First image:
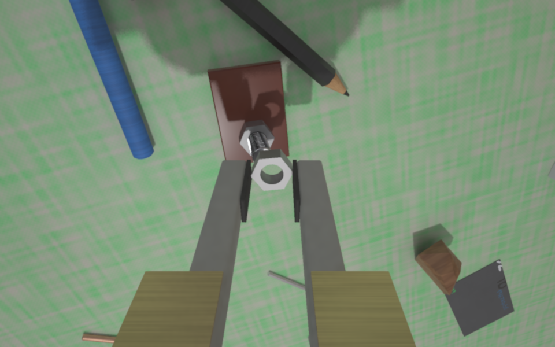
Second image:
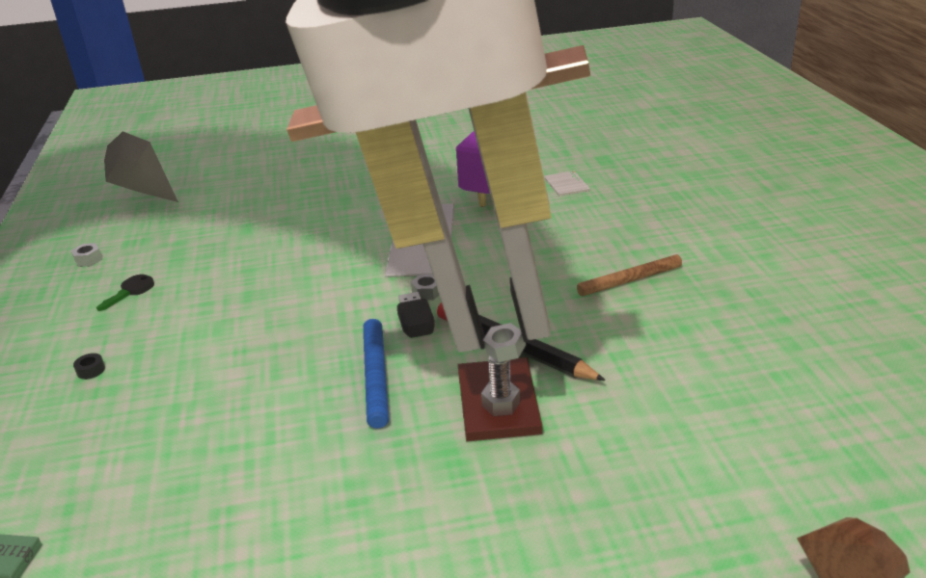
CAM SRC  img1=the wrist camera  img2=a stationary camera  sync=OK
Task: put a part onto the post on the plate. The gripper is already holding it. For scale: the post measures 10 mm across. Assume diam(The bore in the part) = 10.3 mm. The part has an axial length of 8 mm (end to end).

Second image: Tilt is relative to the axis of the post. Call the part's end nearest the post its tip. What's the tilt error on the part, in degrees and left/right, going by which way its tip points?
9° right

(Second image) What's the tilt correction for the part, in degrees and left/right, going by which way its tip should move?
9° left

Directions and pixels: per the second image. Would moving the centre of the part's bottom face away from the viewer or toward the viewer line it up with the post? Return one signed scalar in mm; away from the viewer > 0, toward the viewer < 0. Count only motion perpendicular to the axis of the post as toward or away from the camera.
2
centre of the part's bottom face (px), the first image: (271, 165)
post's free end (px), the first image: (262, 157)
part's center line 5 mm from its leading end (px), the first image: (271, 170)
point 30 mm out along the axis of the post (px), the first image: (273, 189)
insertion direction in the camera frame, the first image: [-0.18, -0.47, 0.86]
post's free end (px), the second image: (499, 357)
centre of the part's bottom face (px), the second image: (506, 349)
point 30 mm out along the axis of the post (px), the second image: (496, 303)
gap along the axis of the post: 5 mm
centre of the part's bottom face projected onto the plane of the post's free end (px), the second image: (506, 359)
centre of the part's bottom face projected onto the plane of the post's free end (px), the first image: (270, 160)
